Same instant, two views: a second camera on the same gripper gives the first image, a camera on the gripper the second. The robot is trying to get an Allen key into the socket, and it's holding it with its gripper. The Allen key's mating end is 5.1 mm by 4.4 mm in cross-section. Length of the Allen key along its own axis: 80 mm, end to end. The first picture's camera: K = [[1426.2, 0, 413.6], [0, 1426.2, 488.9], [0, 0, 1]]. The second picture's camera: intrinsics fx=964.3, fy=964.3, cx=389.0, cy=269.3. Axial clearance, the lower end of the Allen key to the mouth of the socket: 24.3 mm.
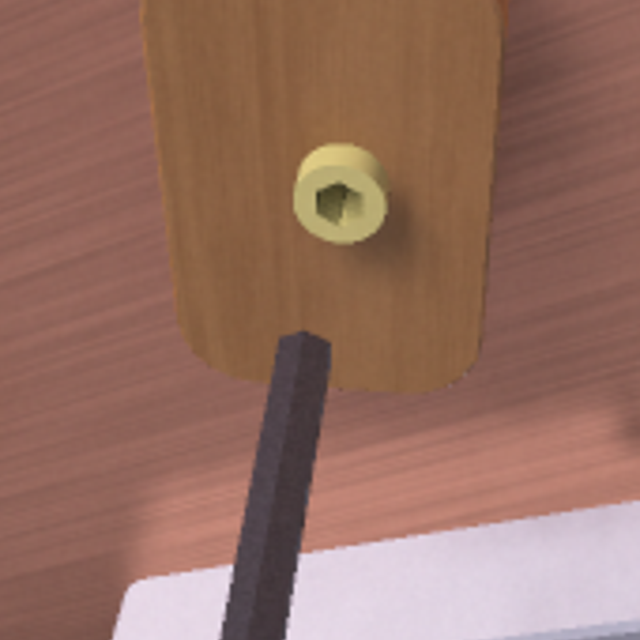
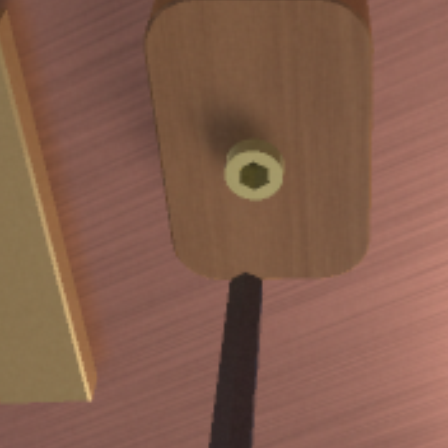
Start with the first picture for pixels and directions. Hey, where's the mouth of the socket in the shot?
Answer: (339,204)
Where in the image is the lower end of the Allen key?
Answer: (306,347)
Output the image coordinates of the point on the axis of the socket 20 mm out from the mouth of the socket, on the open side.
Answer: (312,335)
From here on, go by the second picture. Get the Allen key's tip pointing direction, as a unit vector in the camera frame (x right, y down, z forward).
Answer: [-0.08, -0.50, 0.86]
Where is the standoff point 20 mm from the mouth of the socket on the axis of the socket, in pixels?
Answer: (247,253)
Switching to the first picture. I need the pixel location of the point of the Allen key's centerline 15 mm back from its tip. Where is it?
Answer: (280,490)
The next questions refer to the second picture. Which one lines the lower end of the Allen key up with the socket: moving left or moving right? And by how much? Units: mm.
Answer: 0.2 mm left
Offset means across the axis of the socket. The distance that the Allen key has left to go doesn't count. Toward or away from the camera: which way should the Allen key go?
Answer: Toward the camera
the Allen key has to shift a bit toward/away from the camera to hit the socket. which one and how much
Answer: toward, 2.4 mm
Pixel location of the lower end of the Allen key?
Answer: (246,286)
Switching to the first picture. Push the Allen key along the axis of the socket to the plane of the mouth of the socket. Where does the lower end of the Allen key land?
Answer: (340,184)
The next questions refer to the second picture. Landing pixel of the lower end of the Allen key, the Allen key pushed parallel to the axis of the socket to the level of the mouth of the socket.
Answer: (254,188)
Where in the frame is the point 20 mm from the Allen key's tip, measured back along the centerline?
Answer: (238,370)
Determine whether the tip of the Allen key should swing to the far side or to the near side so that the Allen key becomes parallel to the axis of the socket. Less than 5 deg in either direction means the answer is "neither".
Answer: Near side
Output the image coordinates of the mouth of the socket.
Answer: (254,175)
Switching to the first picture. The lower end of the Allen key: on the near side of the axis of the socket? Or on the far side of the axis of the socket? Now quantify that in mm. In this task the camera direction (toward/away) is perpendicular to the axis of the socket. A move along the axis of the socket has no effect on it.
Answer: 2.4 mm to the near side
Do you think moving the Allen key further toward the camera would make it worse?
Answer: Yes
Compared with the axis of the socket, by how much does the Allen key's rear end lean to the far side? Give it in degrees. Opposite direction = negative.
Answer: 9
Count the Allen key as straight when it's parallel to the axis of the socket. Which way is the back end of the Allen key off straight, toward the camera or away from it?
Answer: Away from the camera, by 9°.
